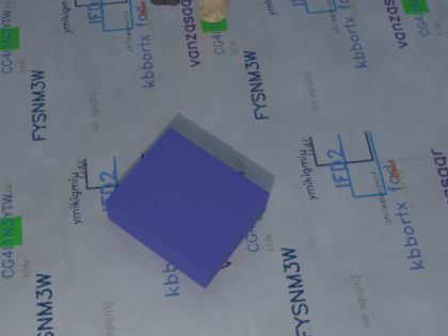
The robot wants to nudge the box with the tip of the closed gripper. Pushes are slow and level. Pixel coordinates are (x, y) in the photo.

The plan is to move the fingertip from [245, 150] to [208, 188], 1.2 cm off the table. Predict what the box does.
It slides along with almost no turn.
